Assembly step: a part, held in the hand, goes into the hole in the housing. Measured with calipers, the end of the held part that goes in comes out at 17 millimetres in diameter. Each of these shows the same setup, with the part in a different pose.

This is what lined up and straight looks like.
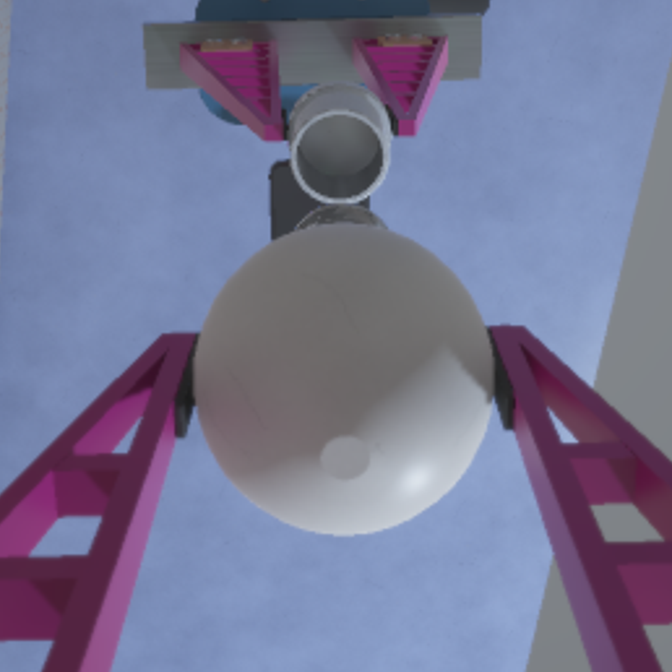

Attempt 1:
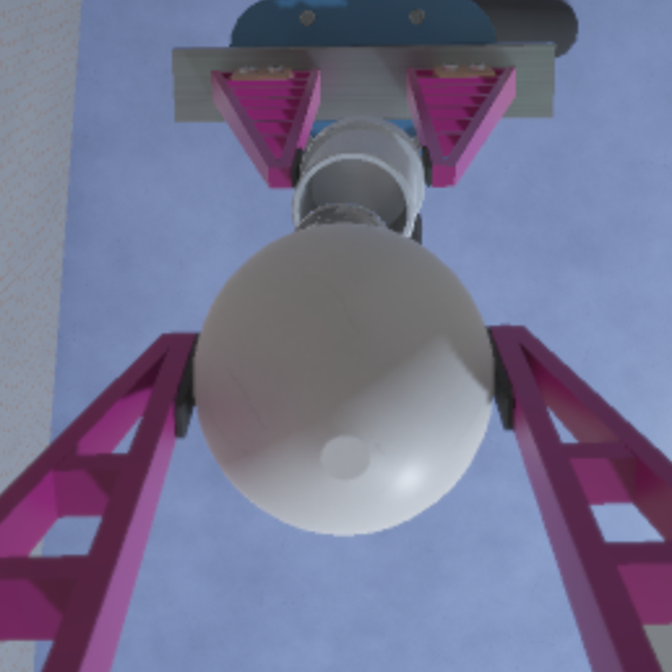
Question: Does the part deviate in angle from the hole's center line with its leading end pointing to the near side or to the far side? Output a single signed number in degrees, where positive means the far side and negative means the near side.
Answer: -1
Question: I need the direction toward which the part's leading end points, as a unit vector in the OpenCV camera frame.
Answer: [-0.01, -0.23, 0.97]

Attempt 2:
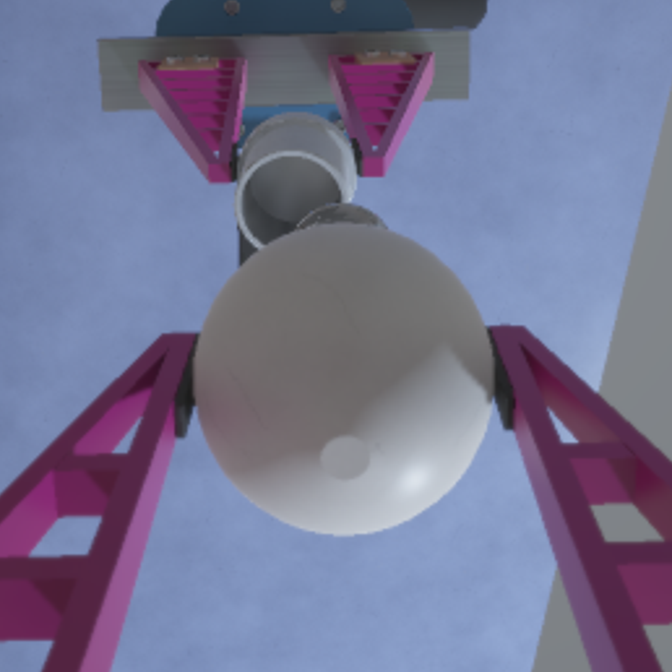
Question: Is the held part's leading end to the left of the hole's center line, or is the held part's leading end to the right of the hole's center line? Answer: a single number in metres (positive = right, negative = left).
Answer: 0.0088
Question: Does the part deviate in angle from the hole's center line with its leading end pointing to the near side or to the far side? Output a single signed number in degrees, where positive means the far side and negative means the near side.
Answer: 0
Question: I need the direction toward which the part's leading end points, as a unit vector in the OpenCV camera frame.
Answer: [-0.01, -0.23, 0.97]

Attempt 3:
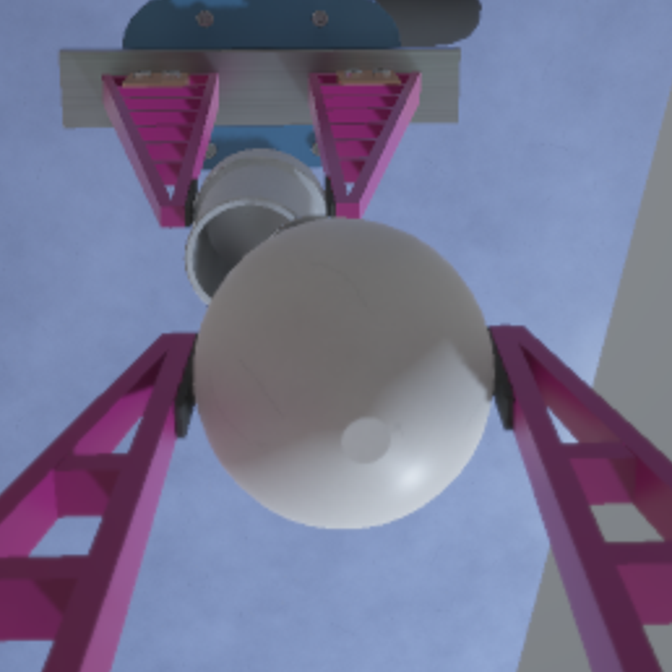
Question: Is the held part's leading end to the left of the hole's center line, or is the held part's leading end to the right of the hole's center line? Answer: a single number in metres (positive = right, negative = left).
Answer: 0.0097
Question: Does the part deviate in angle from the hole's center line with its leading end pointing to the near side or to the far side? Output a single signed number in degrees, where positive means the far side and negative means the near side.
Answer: 5
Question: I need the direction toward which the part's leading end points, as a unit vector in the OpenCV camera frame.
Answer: [-0.13, -0.16, 0.98]

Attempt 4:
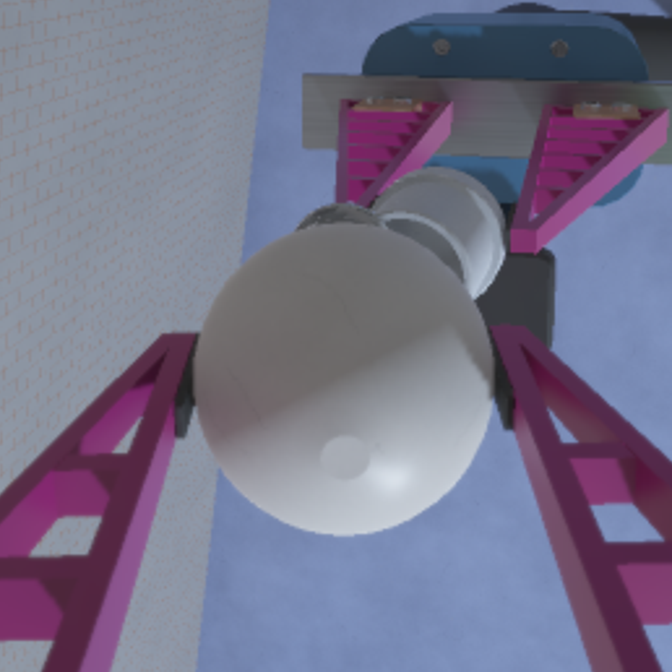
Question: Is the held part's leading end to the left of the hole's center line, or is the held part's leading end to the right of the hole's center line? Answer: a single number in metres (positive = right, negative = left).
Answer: -0.0094
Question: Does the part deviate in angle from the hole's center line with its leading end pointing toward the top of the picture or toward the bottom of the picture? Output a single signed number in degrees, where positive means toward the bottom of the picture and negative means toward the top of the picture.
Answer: -3
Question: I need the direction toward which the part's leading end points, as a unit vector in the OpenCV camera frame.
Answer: [-0.01, -0.23, 0.97]
